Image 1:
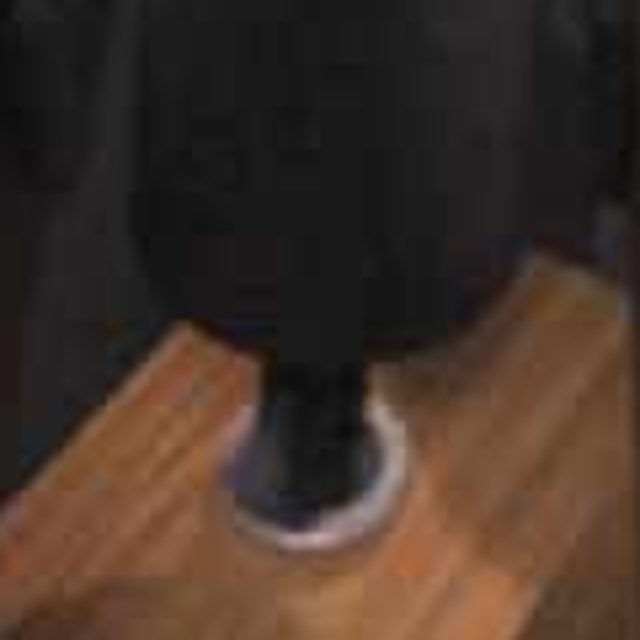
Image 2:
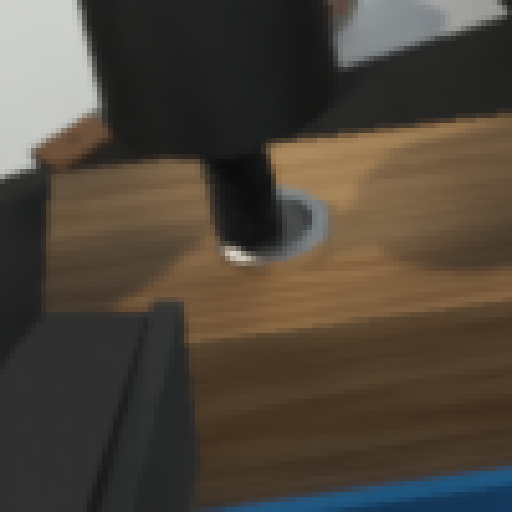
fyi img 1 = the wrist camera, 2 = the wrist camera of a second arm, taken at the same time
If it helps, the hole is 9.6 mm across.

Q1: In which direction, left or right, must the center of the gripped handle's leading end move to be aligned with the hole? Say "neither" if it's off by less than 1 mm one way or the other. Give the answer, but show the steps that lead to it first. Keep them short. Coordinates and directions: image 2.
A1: Tip at [250, 232], hole at [271, 222]
Gap along the axis ≈ 0.4 mm
Pushed straight in, it lands at [251, 235]
Its miss has a component of 22.4 px left
Scale that way ≈ 8.83 px/mm
Offset = 22.4 / 8.83 = 2.5 mm
Answer: right
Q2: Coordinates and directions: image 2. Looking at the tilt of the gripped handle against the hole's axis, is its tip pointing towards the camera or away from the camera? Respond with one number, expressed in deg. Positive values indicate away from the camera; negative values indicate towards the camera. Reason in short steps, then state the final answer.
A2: If it were straight, the gripped handle would be seen about 52° from end-on
It's seen about 55° from end-on
Its top leans 55 - 52 = 3° away from the camera, so its tip points towards the camera
Answer: -3
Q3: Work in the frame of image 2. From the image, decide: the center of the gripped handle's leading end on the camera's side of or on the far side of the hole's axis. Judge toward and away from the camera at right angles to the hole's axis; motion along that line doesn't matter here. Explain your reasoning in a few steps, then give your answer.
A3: Image 2: tip at [250, 232], hole at [271, 222]
Image 1: tip at [313, 416], hole at [315, 456]
Let g be the gap along the axis, d the offset away from image 2's camera, and s the offset to the right in image 2
s ≈ -2.5 mm
In image 2 it looks -0.8 mm out along the axis: 0.79 g + 0.62 d = -0.8
In image 1 it looks 2.6 mm out along the axis: 0.65 g - 0.4 d - 0.64 s = 2.6
Solving: g = 0.4 mm, d = -1.8 mm
Answer: camera's side
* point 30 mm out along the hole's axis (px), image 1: [310, 119]
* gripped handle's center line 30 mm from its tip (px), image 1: [338, 84]
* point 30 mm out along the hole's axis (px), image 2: [236, 5]
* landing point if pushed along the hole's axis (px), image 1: [313, 420]
